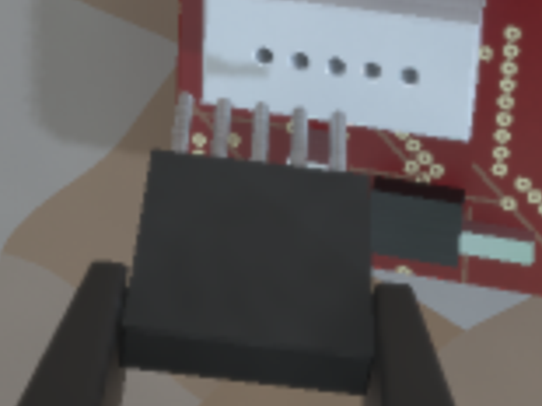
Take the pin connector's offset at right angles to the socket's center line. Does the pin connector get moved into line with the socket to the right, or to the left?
right

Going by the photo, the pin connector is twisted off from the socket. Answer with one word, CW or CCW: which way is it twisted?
CW

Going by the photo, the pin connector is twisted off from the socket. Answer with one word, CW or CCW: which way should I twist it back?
CCW

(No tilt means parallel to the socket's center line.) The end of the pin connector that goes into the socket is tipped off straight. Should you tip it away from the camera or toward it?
away

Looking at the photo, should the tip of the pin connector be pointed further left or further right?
It should be pointed further right.

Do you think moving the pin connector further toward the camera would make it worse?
No
